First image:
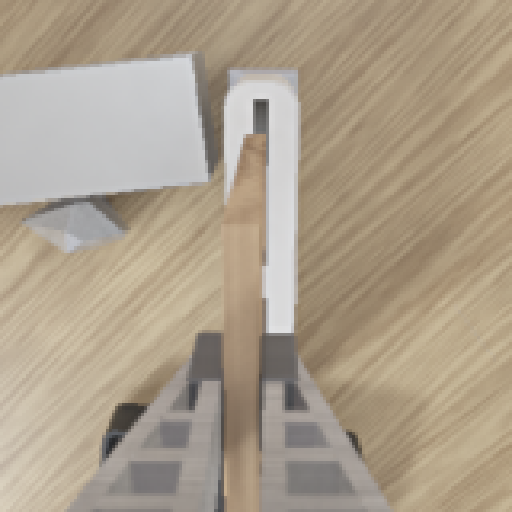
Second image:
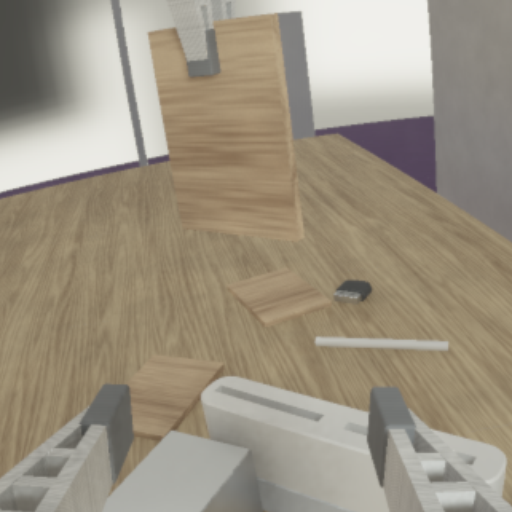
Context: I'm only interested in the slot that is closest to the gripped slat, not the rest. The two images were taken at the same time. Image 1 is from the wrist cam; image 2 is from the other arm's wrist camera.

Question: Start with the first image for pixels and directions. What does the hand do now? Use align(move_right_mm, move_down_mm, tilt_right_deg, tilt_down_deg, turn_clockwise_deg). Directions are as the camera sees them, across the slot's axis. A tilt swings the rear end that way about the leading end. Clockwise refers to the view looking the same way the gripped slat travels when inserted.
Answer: align(0.3, 0.1, 0, 0, 0)

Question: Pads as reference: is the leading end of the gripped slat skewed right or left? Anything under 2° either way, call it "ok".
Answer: ok

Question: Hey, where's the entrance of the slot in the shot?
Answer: (260, 185)

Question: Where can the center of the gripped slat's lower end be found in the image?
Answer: (254, 254)

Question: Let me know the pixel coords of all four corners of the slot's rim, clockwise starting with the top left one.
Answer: (252, 98), (268, 99), (267, 265), (252, 265)

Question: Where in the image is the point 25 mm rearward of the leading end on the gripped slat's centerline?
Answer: (252, 285)

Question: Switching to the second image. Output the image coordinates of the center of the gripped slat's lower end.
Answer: (239, 232)

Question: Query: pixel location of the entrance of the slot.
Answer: (266, 402)

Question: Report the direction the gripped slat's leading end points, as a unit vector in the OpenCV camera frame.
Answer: [0.12, 0.86, 0.50]

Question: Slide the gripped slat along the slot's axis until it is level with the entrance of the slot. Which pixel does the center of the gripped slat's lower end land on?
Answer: (266, 402)

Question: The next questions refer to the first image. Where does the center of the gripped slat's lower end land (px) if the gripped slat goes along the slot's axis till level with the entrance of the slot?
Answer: (259, 185)

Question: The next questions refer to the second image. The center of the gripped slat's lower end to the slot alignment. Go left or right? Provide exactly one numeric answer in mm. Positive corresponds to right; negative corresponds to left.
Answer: 0.2
